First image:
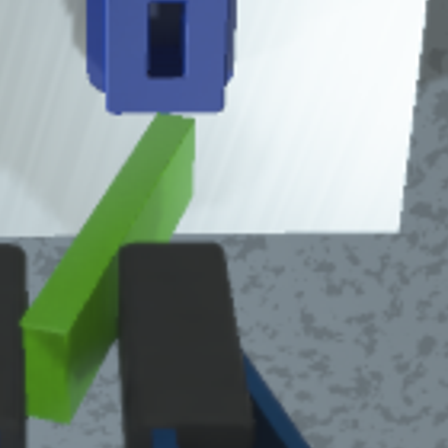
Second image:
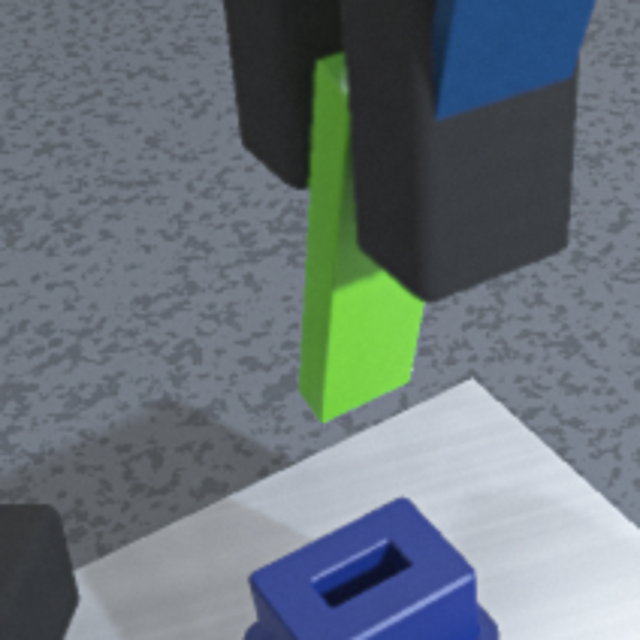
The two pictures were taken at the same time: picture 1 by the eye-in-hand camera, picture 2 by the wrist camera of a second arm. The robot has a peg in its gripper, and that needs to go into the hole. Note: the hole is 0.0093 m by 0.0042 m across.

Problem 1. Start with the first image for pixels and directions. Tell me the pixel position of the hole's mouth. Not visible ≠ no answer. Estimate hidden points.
[167, 40]
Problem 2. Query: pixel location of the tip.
[175, 154]
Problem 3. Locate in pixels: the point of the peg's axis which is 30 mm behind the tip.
[77, 319]
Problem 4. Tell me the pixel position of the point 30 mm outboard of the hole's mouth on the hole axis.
[188, 169]
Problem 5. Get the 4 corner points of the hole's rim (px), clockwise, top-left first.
[149, 2], [187, 1], [184, 77], [148, 77]
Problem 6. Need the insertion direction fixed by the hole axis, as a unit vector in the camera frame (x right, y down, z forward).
[0.01, -0.50, 0.87]
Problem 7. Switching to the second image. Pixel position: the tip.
[354, 386]
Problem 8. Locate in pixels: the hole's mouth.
[361, 572]
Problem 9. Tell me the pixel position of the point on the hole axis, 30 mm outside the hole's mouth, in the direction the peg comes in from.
[324, 336]
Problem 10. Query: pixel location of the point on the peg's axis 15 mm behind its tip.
[367, 282]
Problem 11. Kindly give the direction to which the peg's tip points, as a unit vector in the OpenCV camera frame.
[-0.15, 0.50, 0.86]
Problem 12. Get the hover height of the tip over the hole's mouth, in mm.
24.0 mm
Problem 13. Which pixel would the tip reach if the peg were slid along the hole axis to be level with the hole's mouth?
[379, 569]
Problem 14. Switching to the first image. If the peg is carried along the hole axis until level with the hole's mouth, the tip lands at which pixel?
[160, 54]
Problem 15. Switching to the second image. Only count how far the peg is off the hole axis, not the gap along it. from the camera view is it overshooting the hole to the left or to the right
to the right
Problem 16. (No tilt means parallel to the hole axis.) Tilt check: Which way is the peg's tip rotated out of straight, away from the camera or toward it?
The tip is rotated 18° away from the camera.
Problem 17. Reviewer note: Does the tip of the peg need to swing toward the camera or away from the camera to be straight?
The tip needs to swing 18° toward the camera.
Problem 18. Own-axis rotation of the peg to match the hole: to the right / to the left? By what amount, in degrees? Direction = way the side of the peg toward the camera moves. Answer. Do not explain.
0 degrees
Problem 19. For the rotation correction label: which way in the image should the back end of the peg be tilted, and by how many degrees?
Left, 8°
